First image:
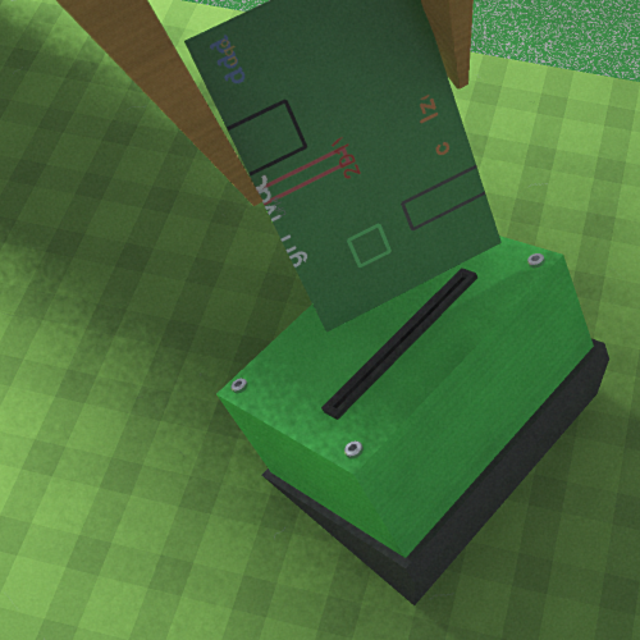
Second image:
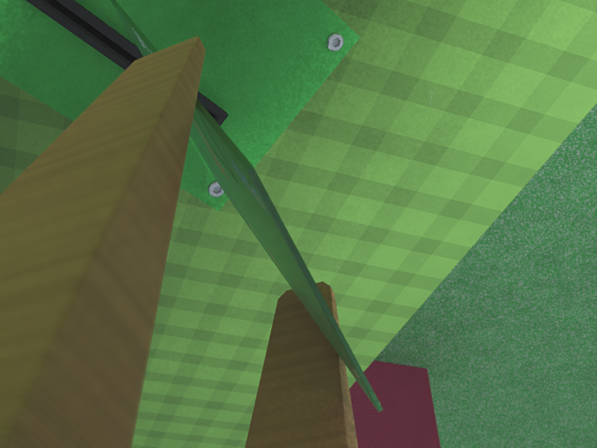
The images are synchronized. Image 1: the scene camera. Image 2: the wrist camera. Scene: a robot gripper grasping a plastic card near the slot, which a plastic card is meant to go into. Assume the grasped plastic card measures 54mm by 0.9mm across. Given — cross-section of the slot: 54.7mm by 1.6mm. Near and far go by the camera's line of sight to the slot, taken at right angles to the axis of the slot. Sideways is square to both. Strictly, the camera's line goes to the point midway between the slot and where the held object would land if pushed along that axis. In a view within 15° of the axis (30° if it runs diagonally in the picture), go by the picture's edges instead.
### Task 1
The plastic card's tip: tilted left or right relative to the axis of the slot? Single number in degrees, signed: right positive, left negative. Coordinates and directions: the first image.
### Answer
-3
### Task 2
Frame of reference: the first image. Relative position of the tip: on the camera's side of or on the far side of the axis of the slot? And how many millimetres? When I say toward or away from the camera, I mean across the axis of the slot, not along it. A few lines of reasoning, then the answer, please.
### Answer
The first image: tip at (414, 286), slot at (401, 338)
The second image: tip at (170, 99), slot at (130, 58)
Let g be the gap along the axis, d the offset away from the first image's camera, and s the offset to the right in the first image
s ≈ 9.5 mm
In the first image it looks 10.9 mm out along the axis: 0.78 g + 0.63 d - 0.01 s = 10.9
In the second image it looks 3.5 mm across the axis (right is positive): 1.0 d - 0.08 s = 3.5
Solving: g = 10.7 mm, d = 4.3 mm
Answer: 4.3 mm to the far side
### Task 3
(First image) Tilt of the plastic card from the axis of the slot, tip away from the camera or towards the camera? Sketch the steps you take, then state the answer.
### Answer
Tip at (414, 286)
50 mm back along its center line: (350, 129)
If it were straight, that would be at (344, 136)
The difference has a component of 3.6 px away from the camera
At about 1.94 px/mm, that's 3.6 / 1.94 = 1.9 mm
Its back end leans asin(1.9 / 50) = 2° that way, so its tip points towards the camera
Answer: Towards
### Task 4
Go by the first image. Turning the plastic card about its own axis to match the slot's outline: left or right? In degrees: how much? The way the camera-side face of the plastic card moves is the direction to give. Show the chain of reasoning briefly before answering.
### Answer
Across its tip, its midline runs from (330, 329) to (496, 244)
Matched to the slot, that would run from (349, 345) to (475, 232)
So it's rolled about 23° left
Answer: 23 degrees right
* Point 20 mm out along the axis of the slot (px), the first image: (374, 285)
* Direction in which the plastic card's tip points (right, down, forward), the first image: [0.31, 0.73, 0.61]
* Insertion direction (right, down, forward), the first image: [0.34, 0.69, 0.64]
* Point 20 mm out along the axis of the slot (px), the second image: (144, 83)
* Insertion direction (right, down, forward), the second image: [-0.36, -0.47, 0.81]
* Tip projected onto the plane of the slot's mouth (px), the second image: (161, 85)
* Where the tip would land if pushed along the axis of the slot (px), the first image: (427, 314)
